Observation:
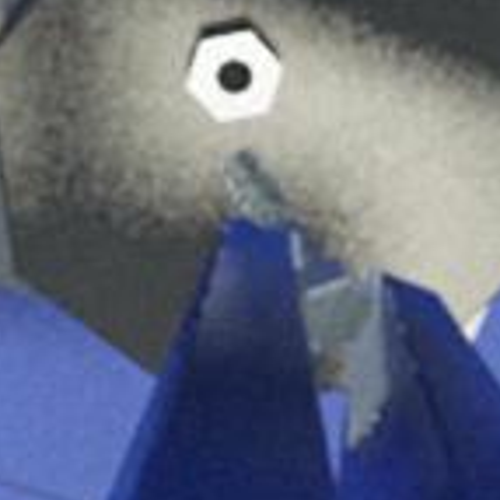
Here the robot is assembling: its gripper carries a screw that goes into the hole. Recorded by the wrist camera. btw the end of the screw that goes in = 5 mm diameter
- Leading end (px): (244,167)
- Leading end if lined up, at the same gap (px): (233,154)
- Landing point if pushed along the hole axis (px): (244,87)
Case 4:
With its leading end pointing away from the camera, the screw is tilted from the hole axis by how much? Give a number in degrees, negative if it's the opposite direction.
-8
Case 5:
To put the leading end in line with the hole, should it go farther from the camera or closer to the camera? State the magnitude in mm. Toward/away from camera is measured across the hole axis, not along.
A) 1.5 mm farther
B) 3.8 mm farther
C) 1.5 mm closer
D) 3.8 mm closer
C
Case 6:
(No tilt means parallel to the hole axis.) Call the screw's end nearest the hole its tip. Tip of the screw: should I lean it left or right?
Right.
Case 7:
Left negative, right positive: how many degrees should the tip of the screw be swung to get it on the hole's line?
16°
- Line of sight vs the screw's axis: 33°
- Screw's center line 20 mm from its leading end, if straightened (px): (244,236)
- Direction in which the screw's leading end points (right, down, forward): [-0.33, -0.47, 0.82]
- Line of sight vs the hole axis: 17°
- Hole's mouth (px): (234,76)
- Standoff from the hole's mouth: 30.2 mm
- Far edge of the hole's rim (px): (234,97)
